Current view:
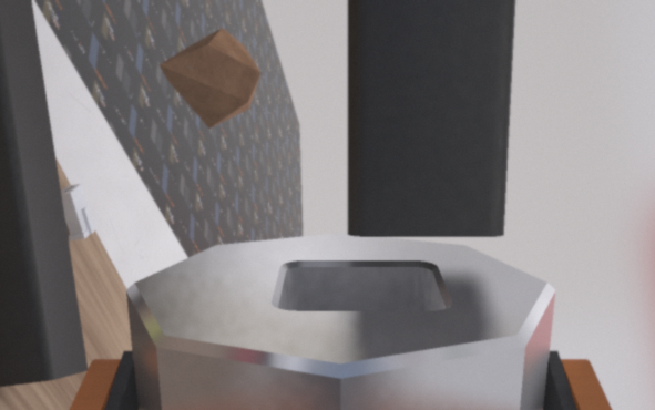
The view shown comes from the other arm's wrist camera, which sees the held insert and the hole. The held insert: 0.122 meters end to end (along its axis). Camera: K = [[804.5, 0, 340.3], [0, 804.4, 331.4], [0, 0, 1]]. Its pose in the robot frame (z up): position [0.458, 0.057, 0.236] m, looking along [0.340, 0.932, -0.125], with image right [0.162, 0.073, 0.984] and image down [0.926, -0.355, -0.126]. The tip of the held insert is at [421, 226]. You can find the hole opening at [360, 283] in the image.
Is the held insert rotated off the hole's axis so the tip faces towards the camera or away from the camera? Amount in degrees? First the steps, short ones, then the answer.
If it were straight, the held insert would be seen about 77° from end-on
It's seen about 83° from end-on
Its rear end leans 83 - 77 = 6° away from the camera, so its tip points towards the camera
Answer: 6° towards
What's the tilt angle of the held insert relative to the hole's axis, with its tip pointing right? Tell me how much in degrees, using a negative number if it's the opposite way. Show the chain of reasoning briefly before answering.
Tip at [421, 226]
30 mm back along its center line: [425, 50]
If it were straight, that would be at [427, 50]
The difference has a component of 1.6 px left
At about 5.96 px/mm, that's 1.6 / 5.96 = 0.3 mm
Its rear end leans asin(0.3 / 30) = 1° that way, so its tip points right
Answer: 1
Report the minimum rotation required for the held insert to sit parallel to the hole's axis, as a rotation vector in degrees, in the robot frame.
[1, 1, 6]
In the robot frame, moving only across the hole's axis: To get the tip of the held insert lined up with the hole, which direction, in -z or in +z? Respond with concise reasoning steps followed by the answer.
Move right ≈ -10.3 mm, along [0.16, 0.01, 0.99]
Move away from the camera ≈ -12.1 mm, along [0.00, 1.00, -0.01]
z: -10.3 × 0.99 + -12.1 × -0.01 = -10.1 mm
Answer: -z
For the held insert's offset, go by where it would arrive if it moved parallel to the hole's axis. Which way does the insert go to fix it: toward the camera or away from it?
Toward the camera, 12.1 mm.
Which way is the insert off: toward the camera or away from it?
Away from the camera, 12.1 mm.
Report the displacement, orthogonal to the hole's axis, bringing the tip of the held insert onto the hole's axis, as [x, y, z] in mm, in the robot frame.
[-1.7, -12.2, -10.1]
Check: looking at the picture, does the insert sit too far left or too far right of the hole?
Too far right
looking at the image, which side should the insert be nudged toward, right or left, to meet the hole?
left
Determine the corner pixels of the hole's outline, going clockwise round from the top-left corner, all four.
[286, 261], [430, 261], [448, 309], [276, 309]
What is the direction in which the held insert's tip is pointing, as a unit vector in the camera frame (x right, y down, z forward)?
[0.00, 0.97, 0.26]
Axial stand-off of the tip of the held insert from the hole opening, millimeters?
7.0 mm
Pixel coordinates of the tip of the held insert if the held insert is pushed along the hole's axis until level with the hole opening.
[419, 264]
